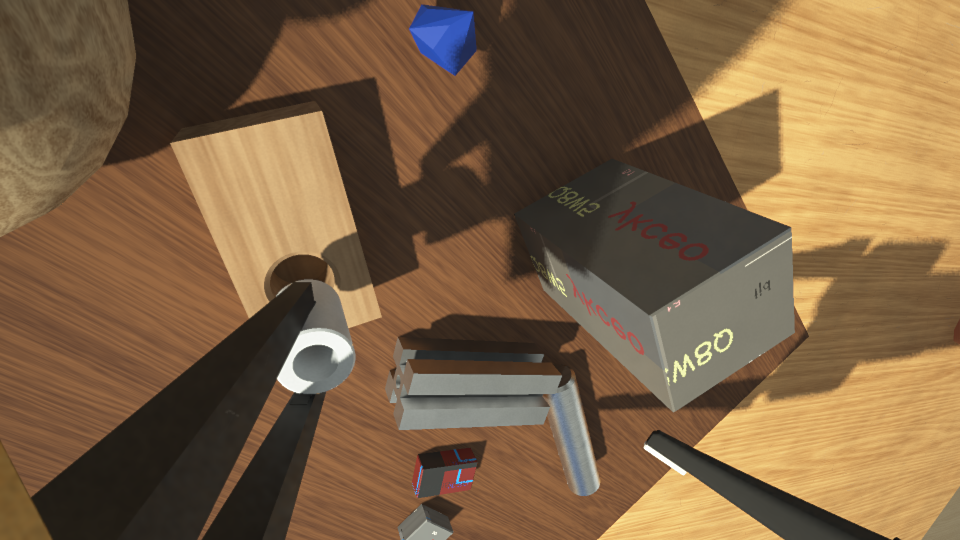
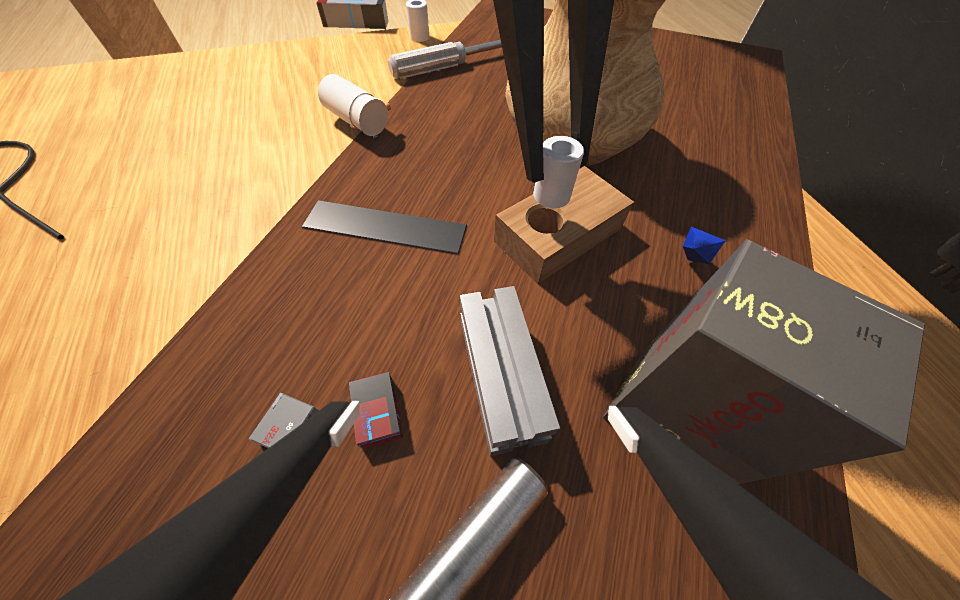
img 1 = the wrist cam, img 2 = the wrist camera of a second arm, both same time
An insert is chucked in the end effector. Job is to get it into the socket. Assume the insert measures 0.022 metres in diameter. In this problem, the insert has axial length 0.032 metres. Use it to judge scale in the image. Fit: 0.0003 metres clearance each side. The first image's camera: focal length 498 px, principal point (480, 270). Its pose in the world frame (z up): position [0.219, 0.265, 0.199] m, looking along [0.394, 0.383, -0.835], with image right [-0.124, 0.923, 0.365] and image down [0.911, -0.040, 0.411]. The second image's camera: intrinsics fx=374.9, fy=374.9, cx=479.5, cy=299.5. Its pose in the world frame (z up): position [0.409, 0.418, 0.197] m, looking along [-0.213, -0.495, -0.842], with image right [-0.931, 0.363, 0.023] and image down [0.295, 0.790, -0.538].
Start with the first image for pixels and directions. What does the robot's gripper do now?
It's lined up and straight, so push it straight in.
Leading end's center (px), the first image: (307, 309)
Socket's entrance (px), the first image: (303, 284)
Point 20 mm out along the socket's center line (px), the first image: (307, 311)
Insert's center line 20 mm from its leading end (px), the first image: (312, 340)
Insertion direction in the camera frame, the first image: [-0.36, -0.41, 0.84]
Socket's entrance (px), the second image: (546, 218)
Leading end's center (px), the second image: (551, 195)
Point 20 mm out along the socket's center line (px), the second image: (552, 193)
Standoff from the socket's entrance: 19 mm
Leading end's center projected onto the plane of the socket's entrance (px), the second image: (546, 218)
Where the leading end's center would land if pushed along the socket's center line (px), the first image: (303, 284)
